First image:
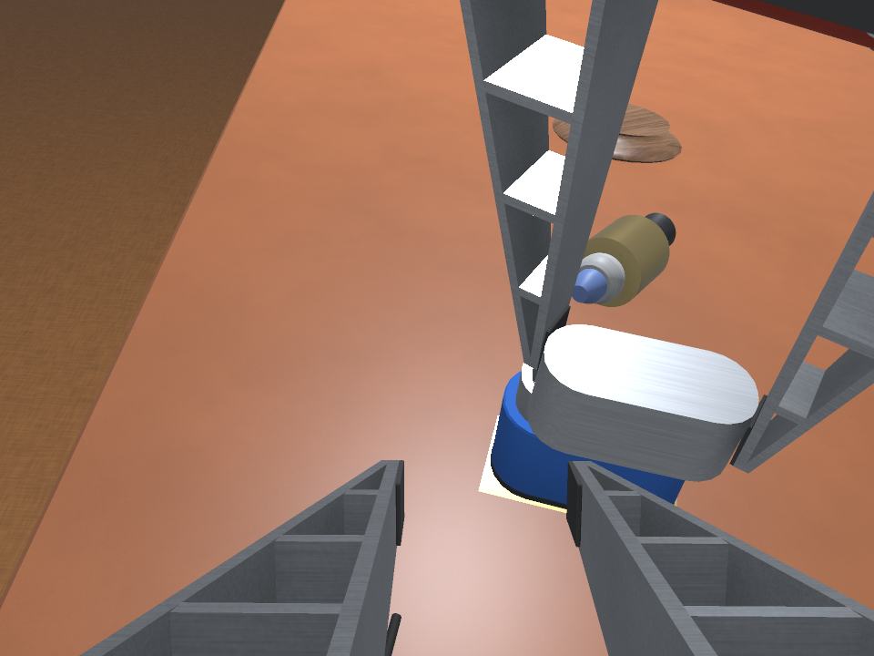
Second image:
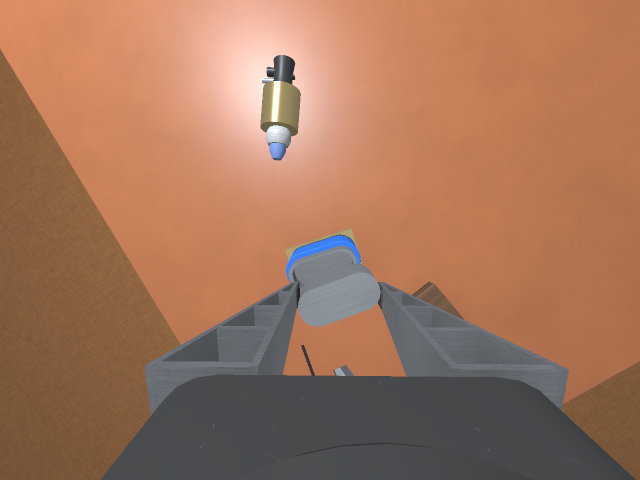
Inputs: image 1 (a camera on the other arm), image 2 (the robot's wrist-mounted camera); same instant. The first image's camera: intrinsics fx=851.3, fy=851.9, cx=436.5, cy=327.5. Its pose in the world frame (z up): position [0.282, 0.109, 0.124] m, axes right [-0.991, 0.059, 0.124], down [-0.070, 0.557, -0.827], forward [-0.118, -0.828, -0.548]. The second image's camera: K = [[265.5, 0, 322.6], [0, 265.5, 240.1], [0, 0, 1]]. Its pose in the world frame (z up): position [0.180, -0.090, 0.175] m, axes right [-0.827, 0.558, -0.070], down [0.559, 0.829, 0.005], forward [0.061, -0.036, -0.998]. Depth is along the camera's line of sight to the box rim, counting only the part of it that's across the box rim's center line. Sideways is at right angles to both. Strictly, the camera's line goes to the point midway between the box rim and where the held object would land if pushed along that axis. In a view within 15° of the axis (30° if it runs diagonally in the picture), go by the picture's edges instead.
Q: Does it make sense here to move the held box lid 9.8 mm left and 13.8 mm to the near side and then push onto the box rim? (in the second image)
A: No. Turn the held box lid 3° clockwise, as seen from its tail end. Then make that move, and slide it straight on.
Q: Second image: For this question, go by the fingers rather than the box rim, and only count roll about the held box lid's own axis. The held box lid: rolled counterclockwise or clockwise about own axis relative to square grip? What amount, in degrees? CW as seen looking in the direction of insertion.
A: Counterclockwise, 21°
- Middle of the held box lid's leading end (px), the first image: (626, 431)
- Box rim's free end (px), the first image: (610, 387)
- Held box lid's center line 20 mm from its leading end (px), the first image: (647, 379)
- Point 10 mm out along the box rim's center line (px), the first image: (618, 363)
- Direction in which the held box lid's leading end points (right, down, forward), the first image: [-0.12, 0.73, 0.67]
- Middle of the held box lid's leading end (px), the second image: (337, 288)
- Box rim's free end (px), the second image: (322, 270)
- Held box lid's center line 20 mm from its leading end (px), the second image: (338, 298)
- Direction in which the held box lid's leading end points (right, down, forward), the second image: [-0.01, -0.14, 0.99]
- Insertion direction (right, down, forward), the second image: [0.01, -0.17, 0.98]
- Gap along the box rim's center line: 1.3 mm
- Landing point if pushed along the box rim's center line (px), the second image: (337, 287)
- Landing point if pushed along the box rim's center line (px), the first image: (625, 434)
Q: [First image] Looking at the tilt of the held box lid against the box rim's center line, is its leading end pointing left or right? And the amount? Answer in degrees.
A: Left, 1°
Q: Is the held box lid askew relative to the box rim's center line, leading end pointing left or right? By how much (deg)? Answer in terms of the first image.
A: Left, 1°
